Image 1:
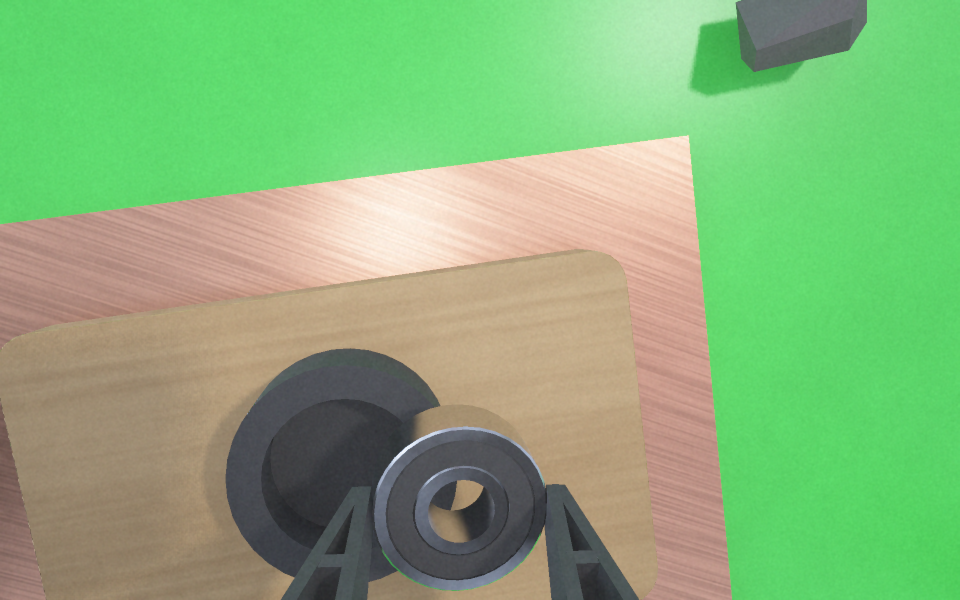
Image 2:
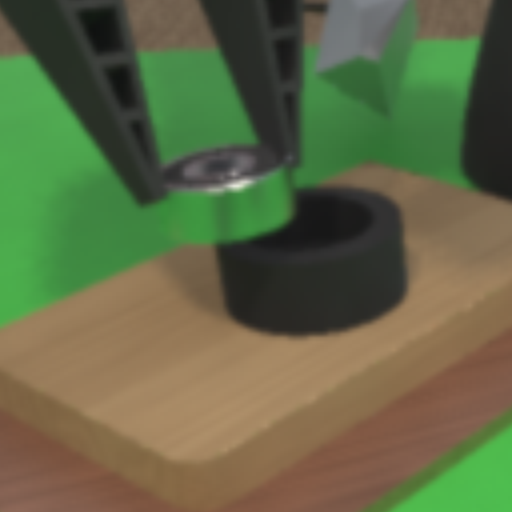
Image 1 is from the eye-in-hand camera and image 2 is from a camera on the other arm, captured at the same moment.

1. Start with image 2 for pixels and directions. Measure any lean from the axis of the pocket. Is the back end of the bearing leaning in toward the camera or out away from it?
away
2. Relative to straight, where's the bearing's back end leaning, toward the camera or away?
It's leaning away from the camera.
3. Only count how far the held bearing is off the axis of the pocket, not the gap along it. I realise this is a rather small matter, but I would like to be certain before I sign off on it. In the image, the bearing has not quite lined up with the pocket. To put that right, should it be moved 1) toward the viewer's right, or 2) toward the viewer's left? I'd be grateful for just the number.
1
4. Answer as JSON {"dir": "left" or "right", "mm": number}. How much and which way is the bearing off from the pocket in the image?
{"dir": "left", "mm": 13.8}
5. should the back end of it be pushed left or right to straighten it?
right
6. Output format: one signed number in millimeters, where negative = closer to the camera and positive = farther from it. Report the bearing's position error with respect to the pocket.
-9.6
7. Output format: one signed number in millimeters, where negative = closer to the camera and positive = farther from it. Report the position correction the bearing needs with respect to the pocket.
9.6
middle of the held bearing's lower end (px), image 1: [453, 481]
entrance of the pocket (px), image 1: [344, 477]
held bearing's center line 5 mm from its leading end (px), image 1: [457, 496]
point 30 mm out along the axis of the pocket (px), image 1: [330, 567]
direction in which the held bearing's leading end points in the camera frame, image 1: [-0.14, -0.19, 0.97]
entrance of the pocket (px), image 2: [307, 222]
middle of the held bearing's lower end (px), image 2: [231, 216]
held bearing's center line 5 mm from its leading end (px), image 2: [225, 190]
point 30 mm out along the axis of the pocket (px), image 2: [287, 69]
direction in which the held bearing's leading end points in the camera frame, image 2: [0.11, 0.88, 0.47]
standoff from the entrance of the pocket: 7.2 mm
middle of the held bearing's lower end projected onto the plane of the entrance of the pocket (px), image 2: [236, 252]
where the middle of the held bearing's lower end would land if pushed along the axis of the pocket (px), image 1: [449, 465]
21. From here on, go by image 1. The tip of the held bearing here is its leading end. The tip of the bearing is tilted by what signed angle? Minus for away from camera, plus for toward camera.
+4°
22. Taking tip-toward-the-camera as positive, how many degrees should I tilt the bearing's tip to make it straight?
-4 degrees
